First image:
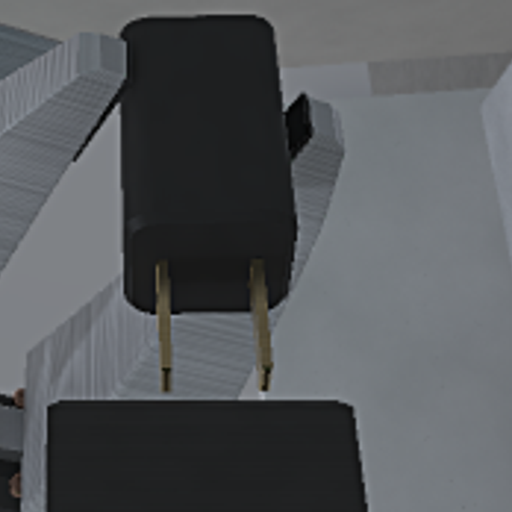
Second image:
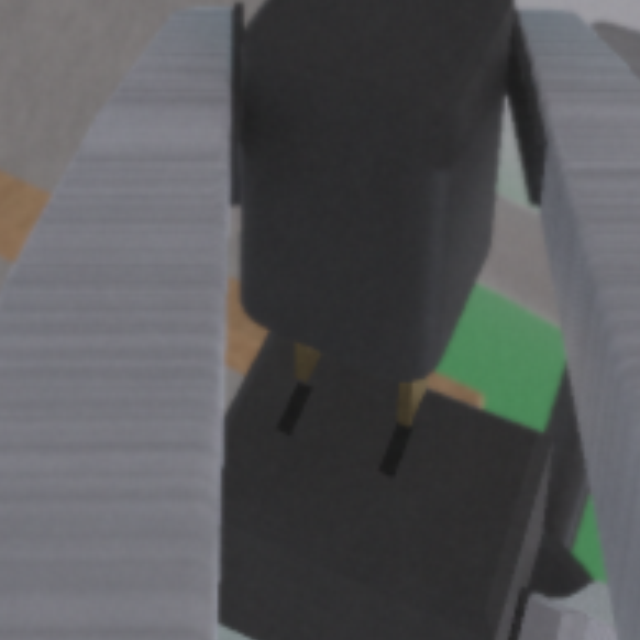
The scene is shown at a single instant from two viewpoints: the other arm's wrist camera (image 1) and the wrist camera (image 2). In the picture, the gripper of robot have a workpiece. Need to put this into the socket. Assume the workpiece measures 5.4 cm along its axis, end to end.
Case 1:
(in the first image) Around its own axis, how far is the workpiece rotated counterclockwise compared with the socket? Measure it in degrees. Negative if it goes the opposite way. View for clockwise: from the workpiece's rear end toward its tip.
-2

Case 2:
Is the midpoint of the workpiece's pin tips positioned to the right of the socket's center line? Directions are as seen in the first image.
No

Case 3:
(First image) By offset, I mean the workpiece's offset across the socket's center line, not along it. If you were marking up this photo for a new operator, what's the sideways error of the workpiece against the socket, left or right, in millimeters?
Left, 1.0 mm

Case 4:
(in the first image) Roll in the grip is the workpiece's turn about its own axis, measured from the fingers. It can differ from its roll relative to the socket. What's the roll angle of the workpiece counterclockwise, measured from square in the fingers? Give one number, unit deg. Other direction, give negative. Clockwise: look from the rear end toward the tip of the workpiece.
-26

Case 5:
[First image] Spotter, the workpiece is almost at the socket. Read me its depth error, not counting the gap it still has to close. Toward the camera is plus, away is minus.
+1.9 mm
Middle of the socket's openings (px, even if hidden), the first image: [227, 432]
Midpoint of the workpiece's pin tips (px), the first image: [216, 382]
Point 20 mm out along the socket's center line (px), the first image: [217, 296]
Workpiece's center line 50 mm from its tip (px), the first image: [196, 85]
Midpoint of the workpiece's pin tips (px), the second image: [361, 382]
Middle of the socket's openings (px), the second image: [344, 428]
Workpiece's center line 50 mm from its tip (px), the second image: [381, 32]
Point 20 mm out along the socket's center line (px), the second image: [350, 301]
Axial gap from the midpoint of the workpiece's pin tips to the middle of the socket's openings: 6.1 mm
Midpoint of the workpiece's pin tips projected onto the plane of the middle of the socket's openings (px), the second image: [359, 419]
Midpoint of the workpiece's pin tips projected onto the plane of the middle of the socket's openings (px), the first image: [219, 425]

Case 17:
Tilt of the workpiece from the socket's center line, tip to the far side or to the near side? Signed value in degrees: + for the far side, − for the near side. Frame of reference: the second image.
0

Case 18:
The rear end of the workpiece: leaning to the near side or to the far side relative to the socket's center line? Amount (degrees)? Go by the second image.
0°
